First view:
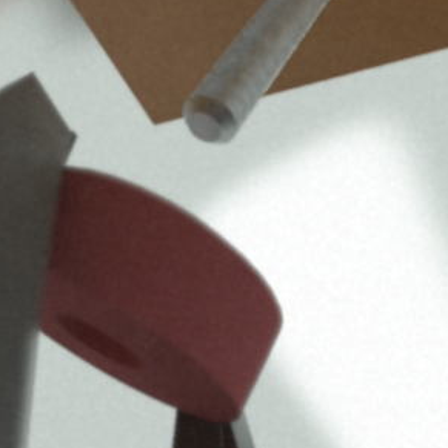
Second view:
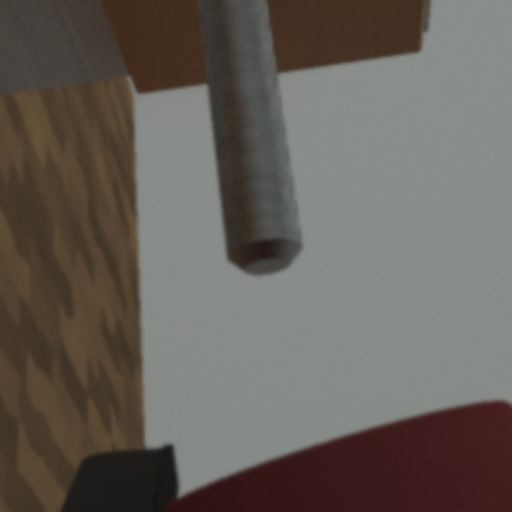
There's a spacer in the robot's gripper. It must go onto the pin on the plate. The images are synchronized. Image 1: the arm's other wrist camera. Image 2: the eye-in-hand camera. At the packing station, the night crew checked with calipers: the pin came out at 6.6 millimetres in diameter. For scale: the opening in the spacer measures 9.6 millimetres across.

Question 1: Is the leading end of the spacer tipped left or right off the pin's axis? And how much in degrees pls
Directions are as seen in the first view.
3° left

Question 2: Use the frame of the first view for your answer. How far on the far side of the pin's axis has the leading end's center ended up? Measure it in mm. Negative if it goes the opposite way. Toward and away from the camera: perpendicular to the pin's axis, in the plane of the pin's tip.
2

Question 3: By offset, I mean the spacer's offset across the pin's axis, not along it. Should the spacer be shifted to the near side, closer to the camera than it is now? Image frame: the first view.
Yes

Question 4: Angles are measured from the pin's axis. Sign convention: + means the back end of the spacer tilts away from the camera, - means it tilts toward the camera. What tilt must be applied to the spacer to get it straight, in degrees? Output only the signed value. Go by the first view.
-7

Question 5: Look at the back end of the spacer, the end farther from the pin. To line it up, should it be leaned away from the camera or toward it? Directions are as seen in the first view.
Toward it

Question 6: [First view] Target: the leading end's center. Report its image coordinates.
(147, 262)

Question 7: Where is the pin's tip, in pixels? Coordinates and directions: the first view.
(203, 128)

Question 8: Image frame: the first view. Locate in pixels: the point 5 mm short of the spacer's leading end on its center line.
(122, 303)

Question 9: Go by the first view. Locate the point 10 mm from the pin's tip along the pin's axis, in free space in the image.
(157, 190)

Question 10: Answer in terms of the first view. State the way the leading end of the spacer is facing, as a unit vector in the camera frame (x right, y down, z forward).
[0.50, -0.80, 0.33]

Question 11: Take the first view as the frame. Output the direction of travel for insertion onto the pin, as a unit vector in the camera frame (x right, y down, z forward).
[0.52, -0.73, 0.44]

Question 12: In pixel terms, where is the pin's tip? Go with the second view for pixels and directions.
(267, 267)

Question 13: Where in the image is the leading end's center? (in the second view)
(341, 457)

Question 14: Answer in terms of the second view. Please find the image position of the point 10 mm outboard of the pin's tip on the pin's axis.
(282, 385)

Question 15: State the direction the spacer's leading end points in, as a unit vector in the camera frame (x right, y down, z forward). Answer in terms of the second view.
[-0.28, -0.87, 0.41]

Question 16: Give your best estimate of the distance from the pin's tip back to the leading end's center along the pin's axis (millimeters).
16

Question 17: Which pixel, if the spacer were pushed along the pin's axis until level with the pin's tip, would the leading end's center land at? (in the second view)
(311, 259)

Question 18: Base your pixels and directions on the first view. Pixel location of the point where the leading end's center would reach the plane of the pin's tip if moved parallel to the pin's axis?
(221, 155)

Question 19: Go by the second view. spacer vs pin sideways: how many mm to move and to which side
4 mm, left

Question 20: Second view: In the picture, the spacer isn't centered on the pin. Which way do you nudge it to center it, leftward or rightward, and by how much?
Leftward, 4 mm
